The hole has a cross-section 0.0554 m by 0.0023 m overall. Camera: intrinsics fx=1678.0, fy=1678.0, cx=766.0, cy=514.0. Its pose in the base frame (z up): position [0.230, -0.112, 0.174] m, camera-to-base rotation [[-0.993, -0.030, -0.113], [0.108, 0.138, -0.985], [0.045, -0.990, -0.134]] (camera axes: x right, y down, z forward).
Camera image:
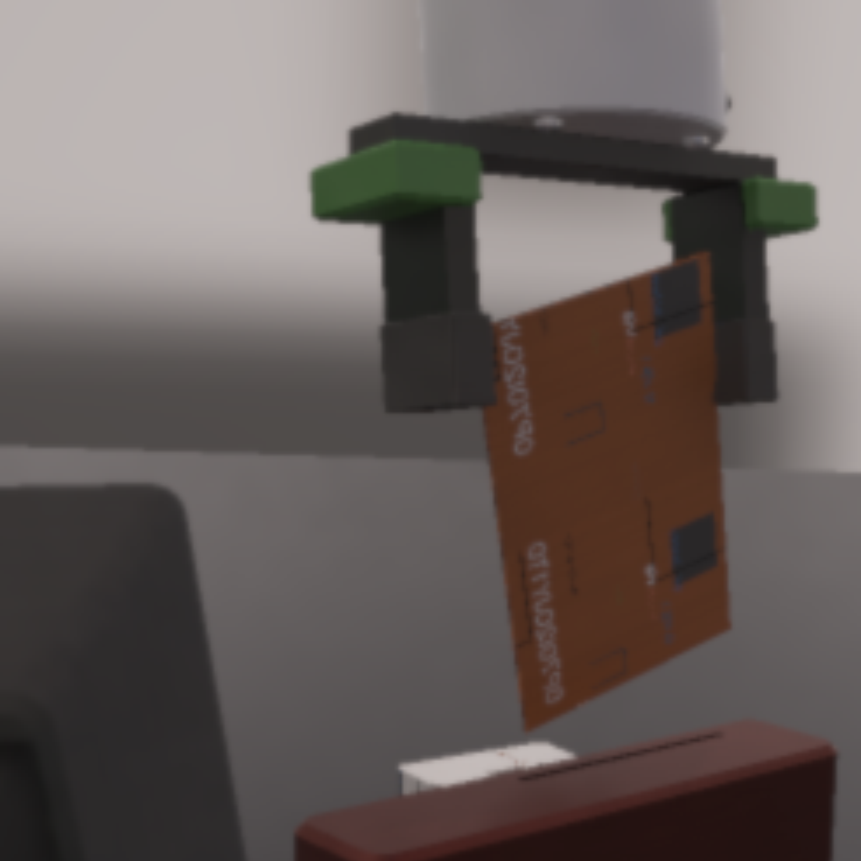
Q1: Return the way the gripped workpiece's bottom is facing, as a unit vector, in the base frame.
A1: [-0.12, -0.34, -0.93]

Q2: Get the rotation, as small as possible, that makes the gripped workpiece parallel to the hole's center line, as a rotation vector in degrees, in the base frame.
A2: [20, -7, 0]

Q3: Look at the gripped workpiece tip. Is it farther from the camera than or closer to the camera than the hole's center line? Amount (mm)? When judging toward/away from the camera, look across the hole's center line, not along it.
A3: Hard to tell from this view: probably between 3.0 mm closer and 8.0 mm farther. I'd look again from closer, or from another side.

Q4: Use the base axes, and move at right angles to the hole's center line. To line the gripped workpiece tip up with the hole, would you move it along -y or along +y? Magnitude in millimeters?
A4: Unclear from this view: probably between 2.0 mm +y and 13.0 mm +y. I'd look again from closer, or from another side.

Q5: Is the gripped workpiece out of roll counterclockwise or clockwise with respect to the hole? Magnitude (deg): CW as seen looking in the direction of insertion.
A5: clockwise, 4°

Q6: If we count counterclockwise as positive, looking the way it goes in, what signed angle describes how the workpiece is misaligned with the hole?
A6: -4°

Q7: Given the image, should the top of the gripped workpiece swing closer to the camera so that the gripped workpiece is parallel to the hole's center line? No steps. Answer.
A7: no

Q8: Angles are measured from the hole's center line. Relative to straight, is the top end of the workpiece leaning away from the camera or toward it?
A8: It leans 20 degrees toward the camera.

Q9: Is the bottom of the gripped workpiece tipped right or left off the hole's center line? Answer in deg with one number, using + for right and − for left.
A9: 6

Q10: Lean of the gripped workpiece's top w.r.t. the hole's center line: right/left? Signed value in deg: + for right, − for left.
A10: -6

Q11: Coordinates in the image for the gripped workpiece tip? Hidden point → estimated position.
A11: (632,678)

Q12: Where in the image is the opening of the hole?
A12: (626,755)

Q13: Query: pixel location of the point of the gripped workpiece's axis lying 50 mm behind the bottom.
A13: (612,463)

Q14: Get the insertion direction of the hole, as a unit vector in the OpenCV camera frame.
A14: [-0.04, 0.99, 0.13]

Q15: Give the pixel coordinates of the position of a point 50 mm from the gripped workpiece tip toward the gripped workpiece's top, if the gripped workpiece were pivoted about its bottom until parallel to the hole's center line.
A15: (640,439)

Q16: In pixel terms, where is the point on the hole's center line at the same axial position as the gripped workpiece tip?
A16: (628,685)

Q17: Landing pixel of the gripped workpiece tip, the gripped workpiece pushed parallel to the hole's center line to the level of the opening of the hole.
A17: (629,747)
